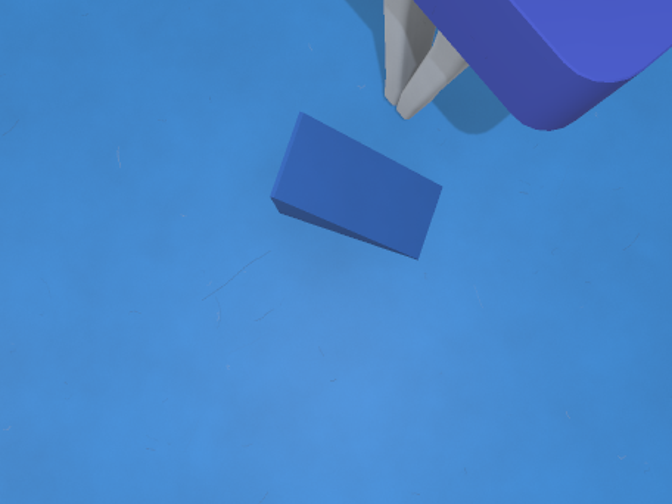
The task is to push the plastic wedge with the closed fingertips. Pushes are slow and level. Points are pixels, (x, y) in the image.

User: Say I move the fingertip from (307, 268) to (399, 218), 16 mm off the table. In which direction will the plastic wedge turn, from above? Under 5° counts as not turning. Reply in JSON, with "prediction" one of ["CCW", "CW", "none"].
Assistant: {"prediction": "CCW"}
